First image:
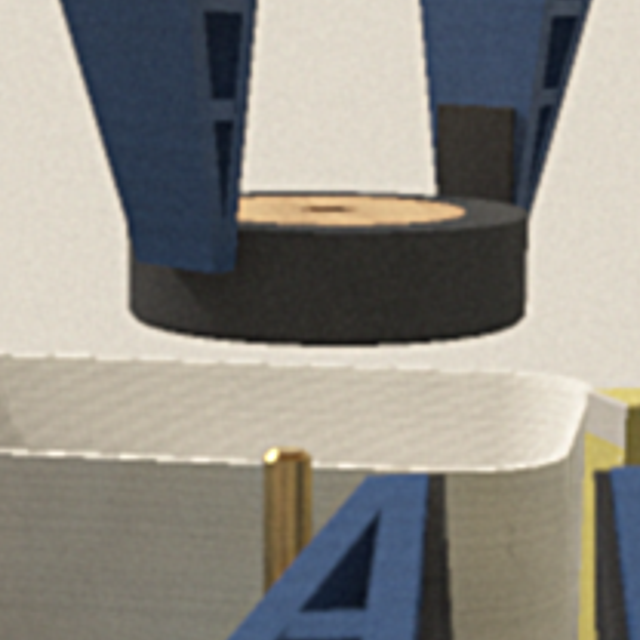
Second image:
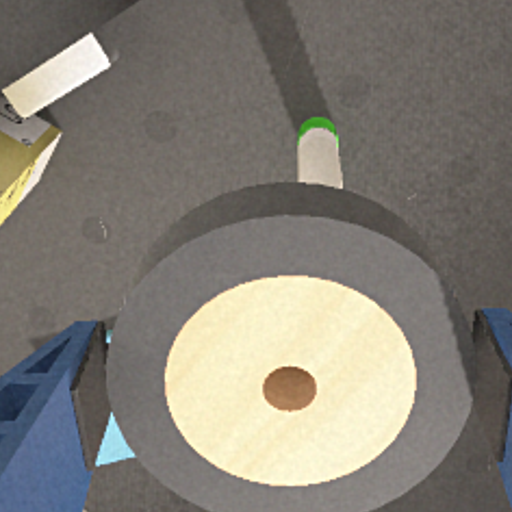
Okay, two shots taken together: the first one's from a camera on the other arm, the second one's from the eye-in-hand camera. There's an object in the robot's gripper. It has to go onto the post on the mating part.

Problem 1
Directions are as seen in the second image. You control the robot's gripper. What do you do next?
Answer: Move the object 6.4 mm to the right and 1.1 mm further from the camera. Then guide it straight on.
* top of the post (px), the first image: (287, 449)
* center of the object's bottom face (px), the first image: (328, 315)
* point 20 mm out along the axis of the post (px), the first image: (287, 292)
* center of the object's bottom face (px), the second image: (288, 339)
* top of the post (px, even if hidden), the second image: (326, 294)
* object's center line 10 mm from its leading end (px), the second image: (289, 375)
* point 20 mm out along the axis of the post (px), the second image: (330, 357)
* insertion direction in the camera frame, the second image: [0.05, -0.51, 0.86]
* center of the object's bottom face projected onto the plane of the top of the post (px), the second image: (289, 288)
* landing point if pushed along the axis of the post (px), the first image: (327, 444)
